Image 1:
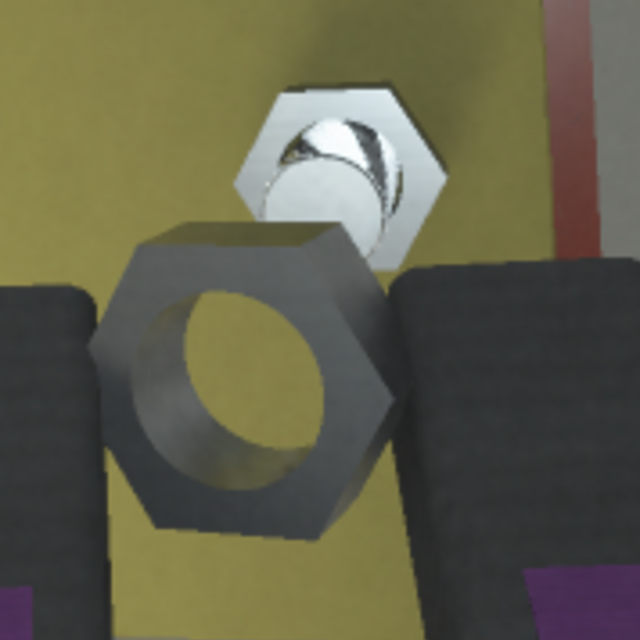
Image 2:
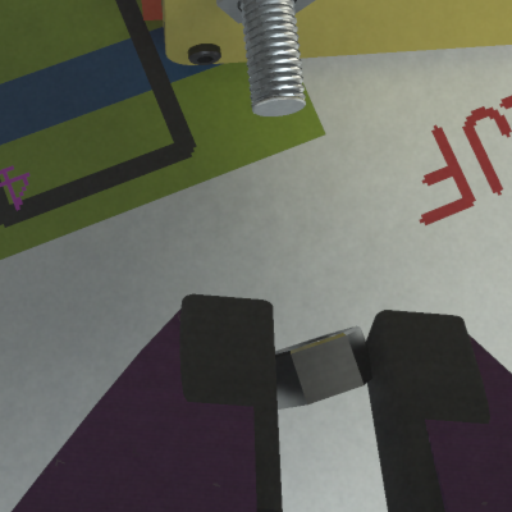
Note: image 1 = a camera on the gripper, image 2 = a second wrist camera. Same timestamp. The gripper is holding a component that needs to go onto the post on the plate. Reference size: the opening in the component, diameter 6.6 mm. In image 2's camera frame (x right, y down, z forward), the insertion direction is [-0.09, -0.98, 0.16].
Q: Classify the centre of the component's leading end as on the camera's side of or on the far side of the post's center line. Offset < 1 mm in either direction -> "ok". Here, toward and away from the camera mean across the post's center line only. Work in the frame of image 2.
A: camera's side
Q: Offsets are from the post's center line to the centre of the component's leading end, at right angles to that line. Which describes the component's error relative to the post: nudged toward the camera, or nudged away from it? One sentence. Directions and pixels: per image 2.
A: It's nudged toward the camera.
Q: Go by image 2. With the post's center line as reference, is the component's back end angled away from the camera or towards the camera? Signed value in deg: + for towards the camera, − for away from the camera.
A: -2
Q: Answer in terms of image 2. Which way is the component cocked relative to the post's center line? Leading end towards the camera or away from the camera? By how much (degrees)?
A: 2° towards
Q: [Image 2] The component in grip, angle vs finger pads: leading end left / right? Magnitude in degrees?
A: 22° left
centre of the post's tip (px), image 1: [322, 215]
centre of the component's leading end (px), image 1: [274, 356]
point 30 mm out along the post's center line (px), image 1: [258, 353]
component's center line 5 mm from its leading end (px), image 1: [226, 390]
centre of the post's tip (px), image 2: [279, 108]
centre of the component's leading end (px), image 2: [308, 342]
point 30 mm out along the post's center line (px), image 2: [311, 395]
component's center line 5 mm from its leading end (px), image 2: [324, 391]
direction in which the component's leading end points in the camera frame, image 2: [-0.31, -0.94, 0.15]
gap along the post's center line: 24.7 mm
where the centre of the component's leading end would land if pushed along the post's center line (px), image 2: [281, 104]
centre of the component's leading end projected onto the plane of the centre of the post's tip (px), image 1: [323, 241]
